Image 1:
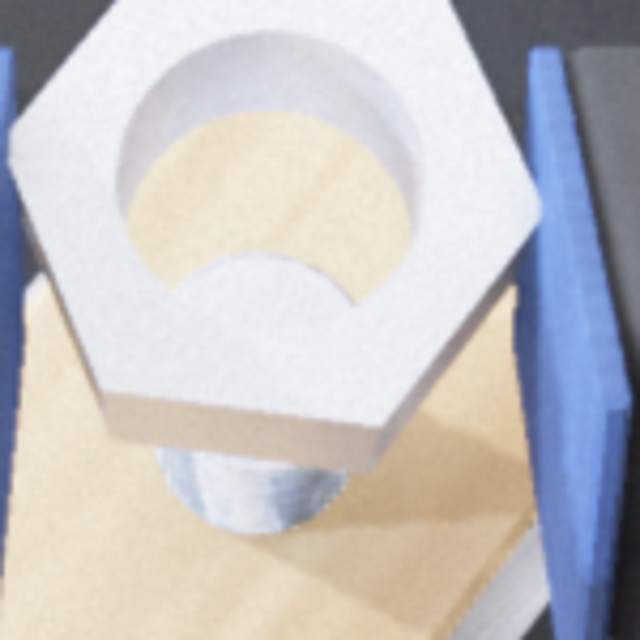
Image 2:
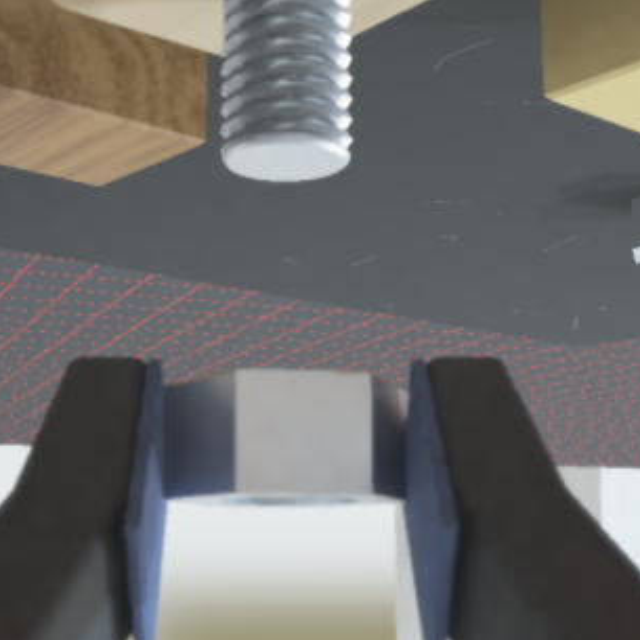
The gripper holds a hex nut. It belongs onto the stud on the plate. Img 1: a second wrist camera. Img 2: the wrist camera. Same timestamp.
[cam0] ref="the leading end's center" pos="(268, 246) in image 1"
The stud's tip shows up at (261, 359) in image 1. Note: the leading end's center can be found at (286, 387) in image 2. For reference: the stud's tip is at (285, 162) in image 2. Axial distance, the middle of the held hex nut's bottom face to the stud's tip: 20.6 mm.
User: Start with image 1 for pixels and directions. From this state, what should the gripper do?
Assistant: It's lined up and straight, so push it straight on.
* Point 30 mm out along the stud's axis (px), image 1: (271, 181)
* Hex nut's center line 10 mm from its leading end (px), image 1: (271, 178)
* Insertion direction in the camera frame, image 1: [0.00, 0.30, 0.96]
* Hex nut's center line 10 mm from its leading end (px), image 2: (286, 499)
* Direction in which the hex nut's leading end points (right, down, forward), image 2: [0.00, -0.99, 0.12]
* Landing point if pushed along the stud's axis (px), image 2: (285, 162)
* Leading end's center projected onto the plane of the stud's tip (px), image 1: (261, 359)
